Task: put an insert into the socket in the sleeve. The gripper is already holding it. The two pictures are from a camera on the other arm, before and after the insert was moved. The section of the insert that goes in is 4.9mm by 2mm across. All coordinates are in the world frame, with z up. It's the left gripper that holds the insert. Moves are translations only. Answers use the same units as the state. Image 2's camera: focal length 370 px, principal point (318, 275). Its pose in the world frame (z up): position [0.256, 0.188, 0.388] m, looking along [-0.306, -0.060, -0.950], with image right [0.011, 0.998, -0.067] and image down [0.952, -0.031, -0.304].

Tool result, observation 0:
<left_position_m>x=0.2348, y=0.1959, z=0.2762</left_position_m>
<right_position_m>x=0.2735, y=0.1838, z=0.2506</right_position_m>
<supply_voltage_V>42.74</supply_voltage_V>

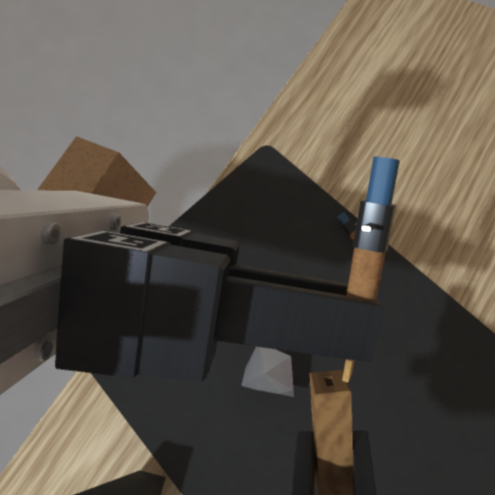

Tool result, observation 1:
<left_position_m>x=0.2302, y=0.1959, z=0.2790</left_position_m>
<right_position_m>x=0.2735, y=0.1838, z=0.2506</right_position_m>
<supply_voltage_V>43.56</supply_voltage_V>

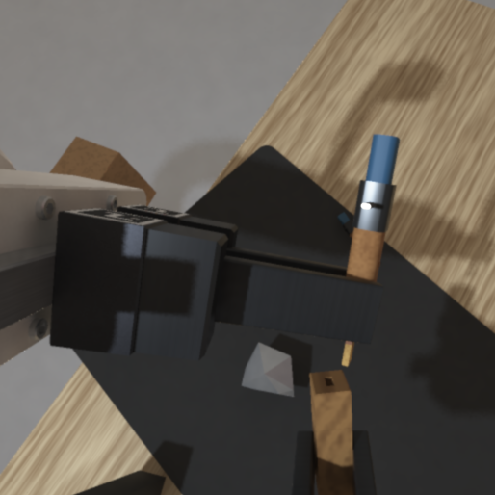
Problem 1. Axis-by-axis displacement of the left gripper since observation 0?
x=-0.0046, y=0.0000, z=0.0028
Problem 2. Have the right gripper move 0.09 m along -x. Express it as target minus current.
x=-0.0900, y=0.0000, z=0.0000
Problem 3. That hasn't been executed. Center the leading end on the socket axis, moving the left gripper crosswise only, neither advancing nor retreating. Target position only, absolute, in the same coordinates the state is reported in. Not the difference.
x=0.2308, y=0.1904, z=0.2800
